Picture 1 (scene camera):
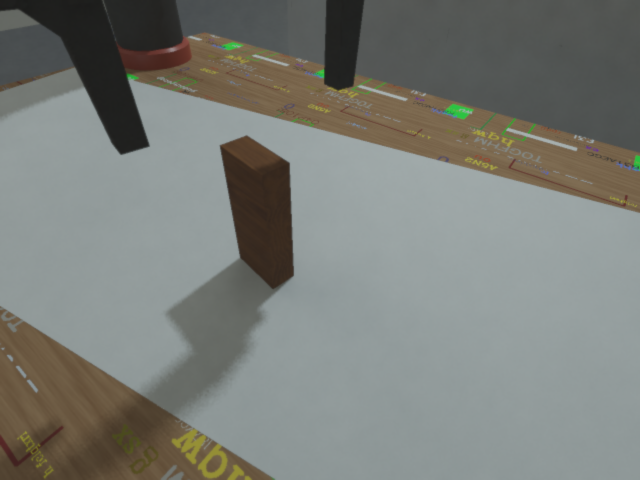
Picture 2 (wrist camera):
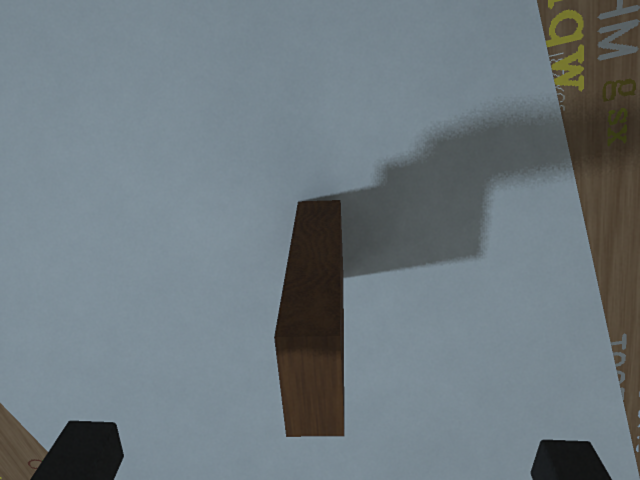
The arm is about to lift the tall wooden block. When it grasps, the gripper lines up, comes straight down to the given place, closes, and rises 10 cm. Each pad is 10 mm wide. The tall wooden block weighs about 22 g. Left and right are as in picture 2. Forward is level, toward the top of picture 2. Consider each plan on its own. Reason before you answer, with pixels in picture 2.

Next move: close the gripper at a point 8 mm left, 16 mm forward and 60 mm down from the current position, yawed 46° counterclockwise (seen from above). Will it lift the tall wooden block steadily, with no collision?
Open fingertips: (212, 309) and (413, 132)
Their height above the table: 37 mm
Way in: clear.
The fingers overlap it by 37 mm from their tips.
They only catch its edge, so the first finger pushes it aside.
Answer: No.

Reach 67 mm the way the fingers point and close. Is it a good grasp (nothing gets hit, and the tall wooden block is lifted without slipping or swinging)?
Open fingertips: (201, 262) and (463, 270)
Their height above the table: 31 mm
Way in: clear.
The fingers overlap it by 43 mm from their tips.
Width at the pads: 15 mm
Once gripped, the pads press on it head-on.
Weight: about 22 g
Center of mass: (317, 300), 9 mm horizontally from the middle of where it's gripped
The pads can hold that.
Answer: Yes.

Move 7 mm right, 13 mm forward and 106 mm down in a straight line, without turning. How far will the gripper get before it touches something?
Path of the gripper's tip: (325, 448) to (353, 177)
Height above the table: 98 mm to -8 mm
After 100 mm, a finger hits the table at (466, 203).
Answer: About 100 mm
